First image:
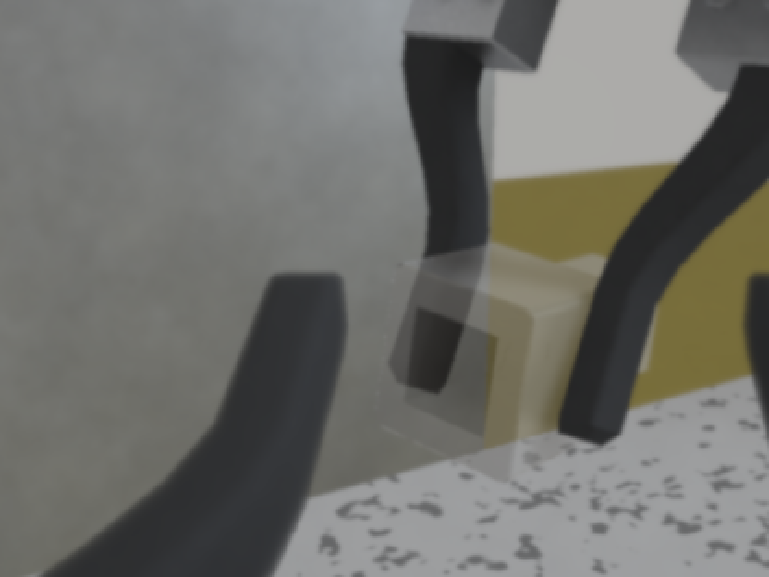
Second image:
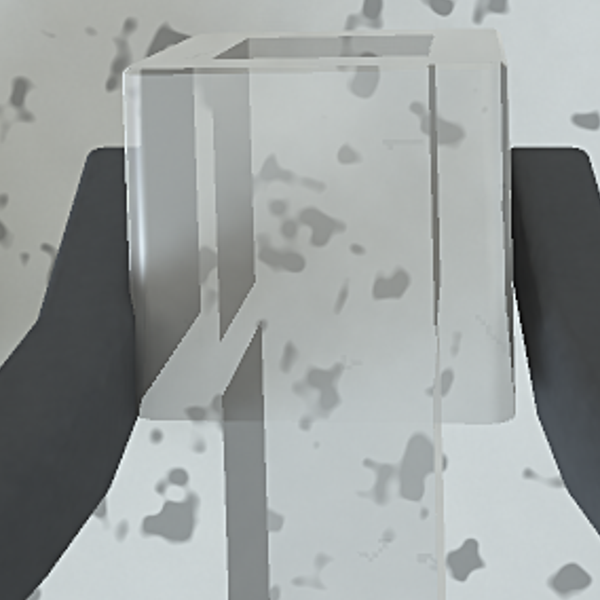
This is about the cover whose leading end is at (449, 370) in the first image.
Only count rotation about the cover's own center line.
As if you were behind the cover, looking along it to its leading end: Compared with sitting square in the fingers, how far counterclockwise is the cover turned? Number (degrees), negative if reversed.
6
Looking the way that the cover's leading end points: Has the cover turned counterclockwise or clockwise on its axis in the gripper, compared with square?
Counterclockwise
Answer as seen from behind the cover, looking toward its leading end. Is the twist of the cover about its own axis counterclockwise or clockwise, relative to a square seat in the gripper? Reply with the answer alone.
Counterclockwise
